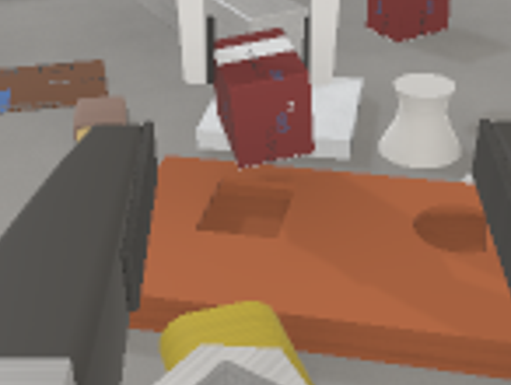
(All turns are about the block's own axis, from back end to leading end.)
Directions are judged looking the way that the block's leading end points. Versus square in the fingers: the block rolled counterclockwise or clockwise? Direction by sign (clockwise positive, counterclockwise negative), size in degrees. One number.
-19

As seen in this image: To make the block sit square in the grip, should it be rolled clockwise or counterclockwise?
Clockwise

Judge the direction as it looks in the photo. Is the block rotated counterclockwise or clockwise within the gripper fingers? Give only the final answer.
Counterclockwise
